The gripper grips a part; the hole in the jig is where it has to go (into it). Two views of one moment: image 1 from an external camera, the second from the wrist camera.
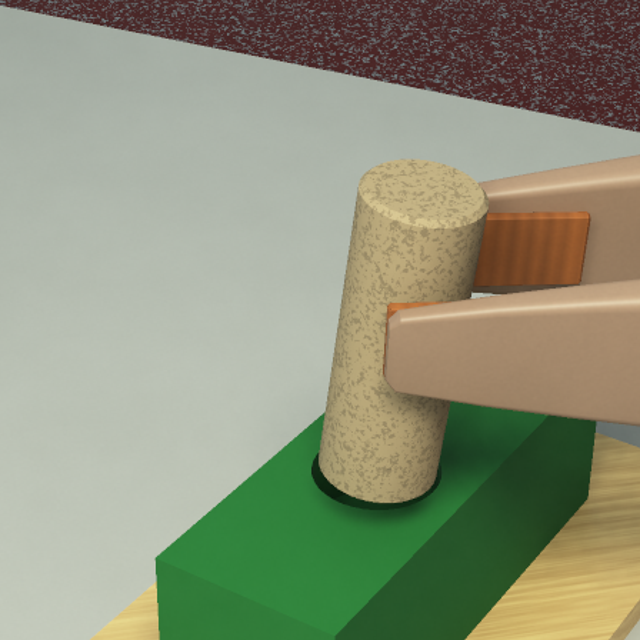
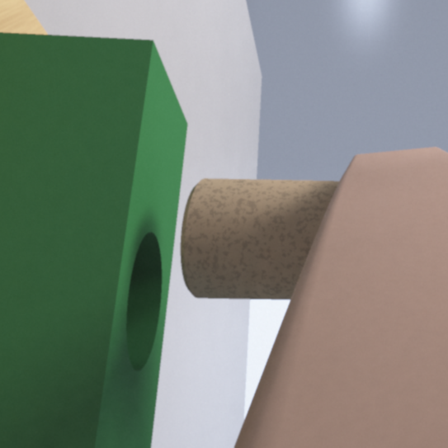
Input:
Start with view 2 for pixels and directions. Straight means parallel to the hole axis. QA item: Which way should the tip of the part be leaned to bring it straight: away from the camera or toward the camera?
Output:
The tip should be leaned 6° toward the camera.
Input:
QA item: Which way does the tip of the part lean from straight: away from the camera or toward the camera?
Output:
The tip leans 6° away from the camera.
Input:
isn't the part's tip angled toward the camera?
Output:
no
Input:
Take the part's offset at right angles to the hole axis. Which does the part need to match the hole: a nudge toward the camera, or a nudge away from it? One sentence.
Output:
It needs a nudge away from the camera.
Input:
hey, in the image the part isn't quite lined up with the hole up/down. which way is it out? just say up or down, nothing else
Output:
up
